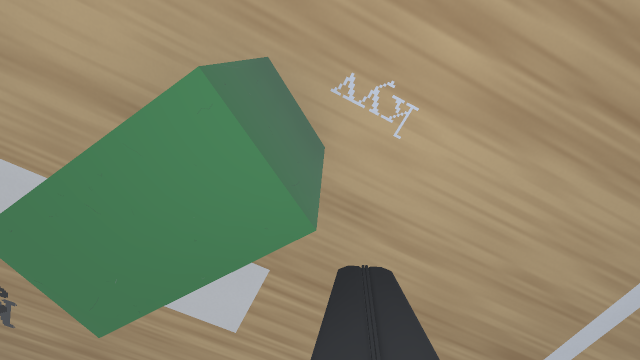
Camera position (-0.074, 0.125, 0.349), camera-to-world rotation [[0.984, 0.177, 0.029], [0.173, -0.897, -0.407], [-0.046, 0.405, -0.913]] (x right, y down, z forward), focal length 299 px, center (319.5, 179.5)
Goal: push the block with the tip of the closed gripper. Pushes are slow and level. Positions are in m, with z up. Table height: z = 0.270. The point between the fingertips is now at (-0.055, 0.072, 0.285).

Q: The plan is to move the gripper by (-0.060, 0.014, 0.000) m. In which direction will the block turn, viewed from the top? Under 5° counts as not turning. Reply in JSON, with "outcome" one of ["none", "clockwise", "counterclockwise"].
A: {"outcome": "clockwise"}
